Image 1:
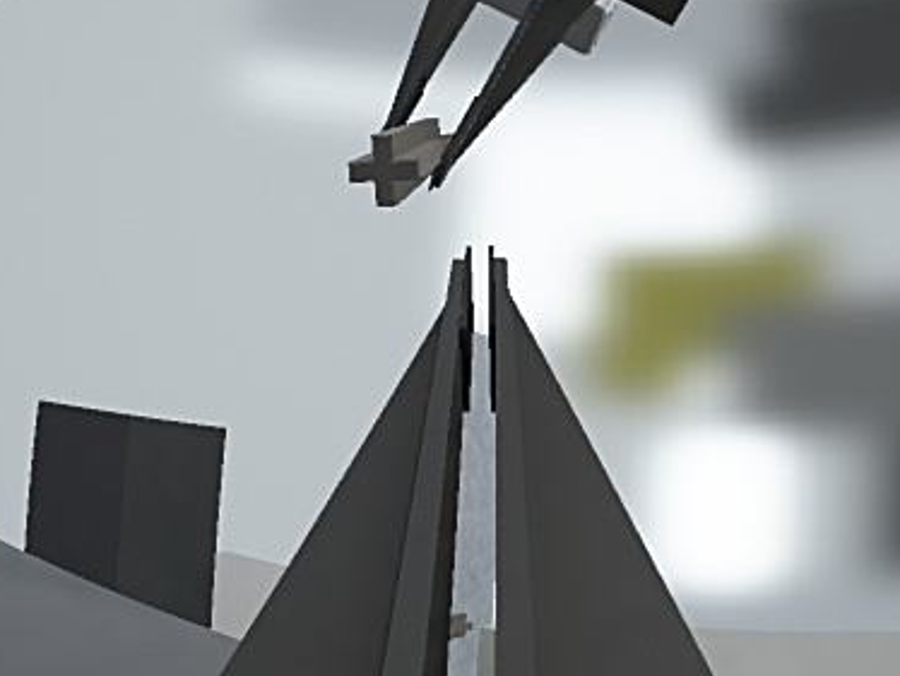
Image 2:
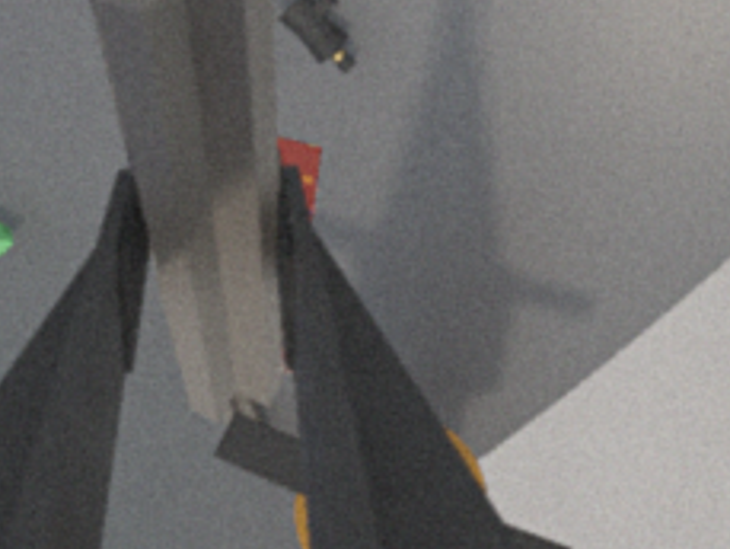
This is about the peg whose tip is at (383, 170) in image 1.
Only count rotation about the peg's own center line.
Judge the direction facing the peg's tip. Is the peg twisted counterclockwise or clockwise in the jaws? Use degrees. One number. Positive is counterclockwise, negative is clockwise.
29
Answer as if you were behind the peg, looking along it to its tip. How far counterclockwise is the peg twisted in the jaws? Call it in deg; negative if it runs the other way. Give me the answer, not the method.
-29
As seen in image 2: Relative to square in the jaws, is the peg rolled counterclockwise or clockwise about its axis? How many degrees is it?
clockwise, 29°
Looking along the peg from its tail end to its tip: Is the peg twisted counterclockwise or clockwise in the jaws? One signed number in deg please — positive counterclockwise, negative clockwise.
-29
